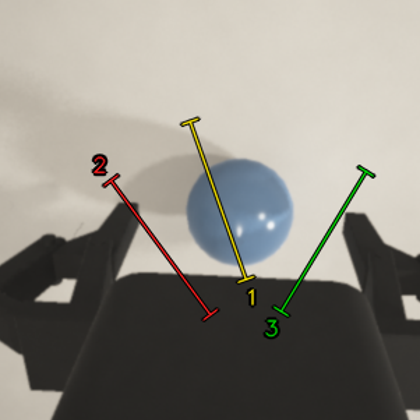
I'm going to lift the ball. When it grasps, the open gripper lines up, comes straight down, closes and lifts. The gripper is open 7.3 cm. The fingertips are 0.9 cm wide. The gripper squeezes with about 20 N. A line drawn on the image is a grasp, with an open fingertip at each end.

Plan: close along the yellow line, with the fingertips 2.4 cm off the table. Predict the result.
It's held firmly, and lifts cleanly.
